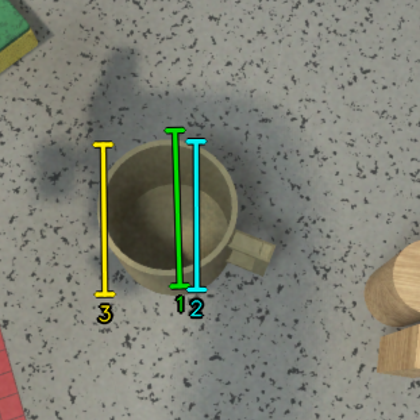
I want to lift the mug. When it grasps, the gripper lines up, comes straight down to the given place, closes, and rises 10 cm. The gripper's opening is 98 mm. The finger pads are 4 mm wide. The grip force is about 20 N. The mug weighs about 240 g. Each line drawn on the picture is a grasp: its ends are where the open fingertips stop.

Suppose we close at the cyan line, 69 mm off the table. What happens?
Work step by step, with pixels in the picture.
Open fingertips: (196, 141) and (196, 289)
Way in: clear.
The fingers overlap it by 20 mm from their tips.
Width at the pads: 79 mm
Once gripped, the pads press on it about 20° from head-on.
Weight: about 240 g
Center of mass: (180, 229), 12 mm horizontally from the middle of where it's gripped
The pads can hold that.
Answer: It's held firmly, and lifts cleanly.
